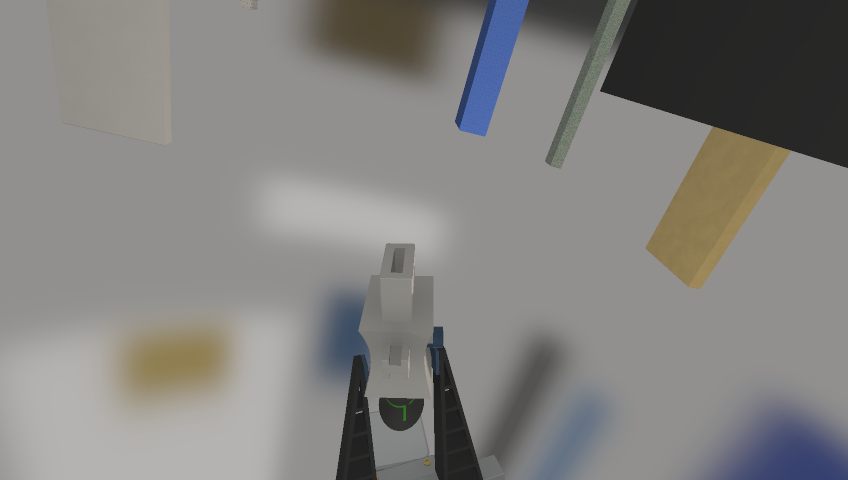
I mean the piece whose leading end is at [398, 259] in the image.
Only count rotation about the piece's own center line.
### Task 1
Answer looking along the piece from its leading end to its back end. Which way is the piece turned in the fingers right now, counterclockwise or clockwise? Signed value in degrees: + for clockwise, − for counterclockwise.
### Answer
19
